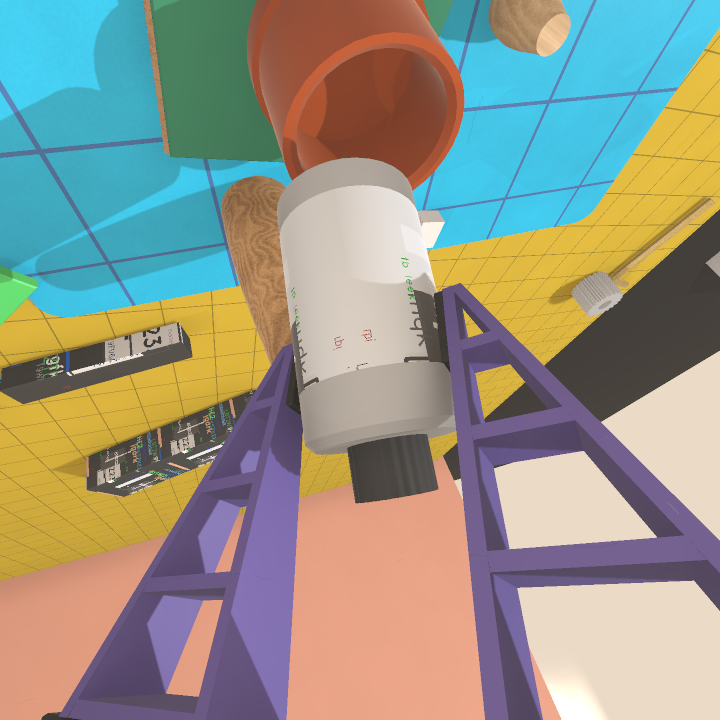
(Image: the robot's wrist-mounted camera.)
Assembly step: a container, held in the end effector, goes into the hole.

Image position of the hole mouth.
[375, 140]
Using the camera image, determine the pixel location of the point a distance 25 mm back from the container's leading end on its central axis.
[358, 284]
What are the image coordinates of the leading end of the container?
[344, 204]
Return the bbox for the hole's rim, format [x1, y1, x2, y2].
[298, 53, 449, 201]
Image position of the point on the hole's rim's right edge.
[449, 101]
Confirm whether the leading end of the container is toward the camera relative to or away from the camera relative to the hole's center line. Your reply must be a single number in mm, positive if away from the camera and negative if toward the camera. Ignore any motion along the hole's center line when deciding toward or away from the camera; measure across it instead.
2.0
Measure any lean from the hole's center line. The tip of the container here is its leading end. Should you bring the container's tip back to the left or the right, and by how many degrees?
The left, 9°
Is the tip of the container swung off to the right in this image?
Yes.
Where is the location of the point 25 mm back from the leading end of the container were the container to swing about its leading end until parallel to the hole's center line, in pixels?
[371, 276]
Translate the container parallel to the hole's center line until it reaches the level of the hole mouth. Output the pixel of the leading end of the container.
[331, 169]
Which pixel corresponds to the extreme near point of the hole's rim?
[350, 65]
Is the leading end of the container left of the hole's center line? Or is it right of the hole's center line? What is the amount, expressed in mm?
14.6 mm left
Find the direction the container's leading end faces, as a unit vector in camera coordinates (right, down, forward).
[-0.16, -0.94, 0.29]
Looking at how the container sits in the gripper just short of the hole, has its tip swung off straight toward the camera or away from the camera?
Its tip has swung 4° toward the camera.
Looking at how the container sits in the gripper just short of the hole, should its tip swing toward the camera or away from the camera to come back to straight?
Its tip should swing 4° away from the camera.
